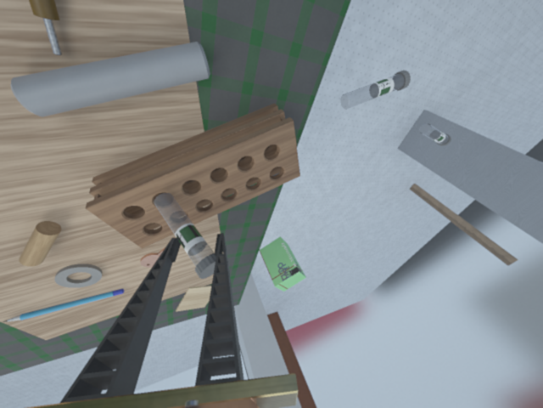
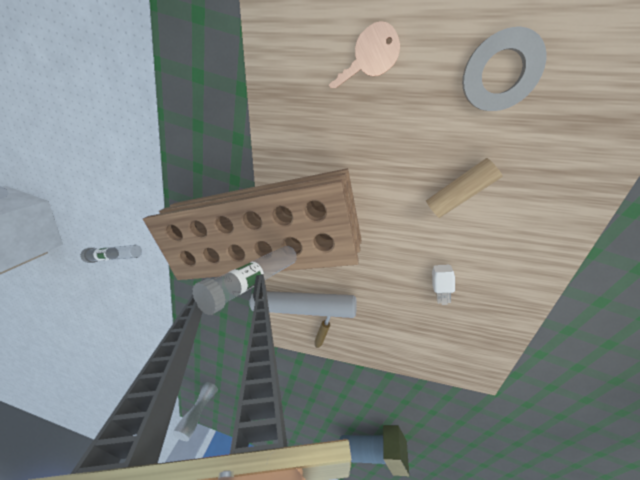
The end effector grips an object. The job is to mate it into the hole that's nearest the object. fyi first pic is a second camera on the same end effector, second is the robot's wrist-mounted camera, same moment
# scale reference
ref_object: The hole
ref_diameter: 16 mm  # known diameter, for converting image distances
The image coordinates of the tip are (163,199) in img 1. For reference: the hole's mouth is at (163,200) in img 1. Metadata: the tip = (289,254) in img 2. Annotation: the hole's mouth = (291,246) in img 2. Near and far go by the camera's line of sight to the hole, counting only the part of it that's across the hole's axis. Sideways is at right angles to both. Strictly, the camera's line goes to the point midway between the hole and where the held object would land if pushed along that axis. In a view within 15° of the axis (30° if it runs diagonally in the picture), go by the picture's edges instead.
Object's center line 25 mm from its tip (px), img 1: (176,219)
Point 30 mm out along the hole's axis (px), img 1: (166,225)
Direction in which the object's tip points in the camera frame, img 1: [-0.65, -0.65, 0.40]
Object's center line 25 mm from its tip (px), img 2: (268,265)
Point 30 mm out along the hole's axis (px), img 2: (278,267)
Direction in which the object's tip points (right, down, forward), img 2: [0.51, -0.27, 0.82]
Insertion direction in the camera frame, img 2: [0.21, -0.47, 0.86]
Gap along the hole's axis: 4 mm
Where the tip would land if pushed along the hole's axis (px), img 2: (290,252)
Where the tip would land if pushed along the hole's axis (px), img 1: (162,196)

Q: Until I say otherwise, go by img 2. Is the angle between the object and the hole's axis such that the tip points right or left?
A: Right

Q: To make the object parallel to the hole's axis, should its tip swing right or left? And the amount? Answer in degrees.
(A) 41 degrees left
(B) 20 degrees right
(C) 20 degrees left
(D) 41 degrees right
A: C

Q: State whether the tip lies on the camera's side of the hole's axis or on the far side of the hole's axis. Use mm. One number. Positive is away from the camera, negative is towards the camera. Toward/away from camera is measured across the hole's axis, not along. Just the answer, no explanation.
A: 5

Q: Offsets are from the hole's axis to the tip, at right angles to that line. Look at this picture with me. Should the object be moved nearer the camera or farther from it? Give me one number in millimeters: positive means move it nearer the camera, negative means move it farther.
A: +5 mm
